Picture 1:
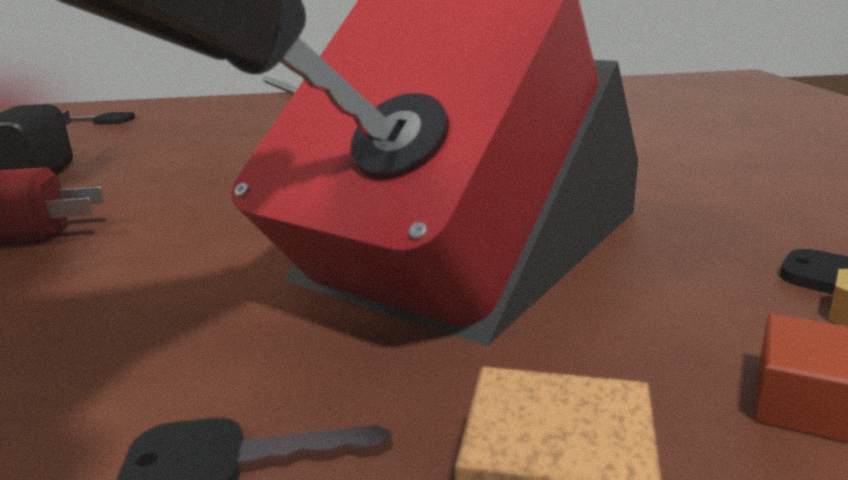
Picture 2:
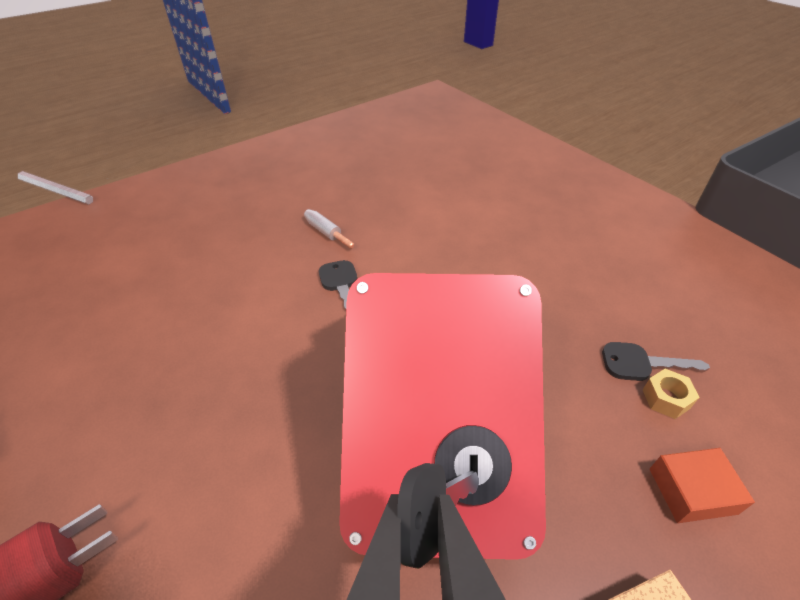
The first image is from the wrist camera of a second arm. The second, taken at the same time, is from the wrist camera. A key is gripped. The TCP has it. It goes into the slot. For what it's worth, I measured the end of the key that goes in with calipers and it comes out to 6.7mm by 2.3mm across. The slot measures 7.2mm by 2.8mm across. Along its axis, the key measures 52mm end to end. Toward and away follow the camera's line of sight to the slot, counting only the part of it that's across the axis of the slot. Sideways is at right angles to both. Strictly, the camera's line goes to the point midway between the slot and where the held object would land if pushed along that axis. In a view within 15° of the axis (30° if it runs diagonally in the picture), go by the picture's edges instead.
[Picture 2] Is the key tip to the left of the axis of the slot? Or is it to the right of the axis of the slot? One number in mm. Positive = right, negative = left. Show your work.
Leading end at (475, 480), slot at (473, 465)
Gap along the axis ≈ 2.5 mm
Pushed straight in, it lands at (474, 478)
Its miss has a component of 0.5 px right
Scale that way ≈ 3.04 px/mm
Offset = 0.5 / 3.04 = 0.2 mm
Answer: +0.2

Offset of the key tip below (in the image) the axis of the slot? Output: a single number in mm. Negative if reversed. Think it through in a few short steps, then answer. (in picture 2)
Leading end at (475, 480), slot at (473, 465)
Gap along the axis ≈ 2.5 mm
Pushed straight in, it lands at (474, 478)
Its miss has a component of 13.3 px toward the bottom of the picture
Scale that way ≈ 3.15 px/mm
Offset = 13.3 / 3.15 = 4.2 mm
Answer: +4.2

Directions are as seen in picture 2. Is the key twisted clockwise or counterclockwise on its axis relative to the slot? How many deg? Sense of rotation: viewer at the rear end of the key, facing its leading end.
0 degrees

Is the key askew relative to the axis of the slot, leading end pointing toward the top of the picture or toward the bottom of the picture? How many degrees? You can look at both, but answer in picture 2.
1 degree down
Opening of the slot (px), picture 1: (396, 130)
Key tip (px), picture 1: (385, 137)
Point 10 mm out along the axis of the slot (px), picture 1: (379, 102)
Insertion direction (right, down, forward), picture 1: [0.37, 0.53, 0.76]
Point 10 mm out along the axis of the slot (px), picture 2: (477, 472)
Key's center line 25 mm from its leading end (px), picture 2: (447, 498)
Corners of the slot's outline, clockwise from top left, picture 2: (469, 454), (477, 454), (477, 477), (469, 476)
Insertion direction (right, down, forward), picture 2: [0.02, 0.13, 0.99]
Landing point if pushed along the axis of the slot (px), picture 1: (389, 143)

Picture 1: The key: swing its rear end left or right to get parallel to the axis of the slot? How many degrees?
15 degrees right

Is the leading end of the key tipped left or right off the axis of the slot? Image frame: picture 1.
Right
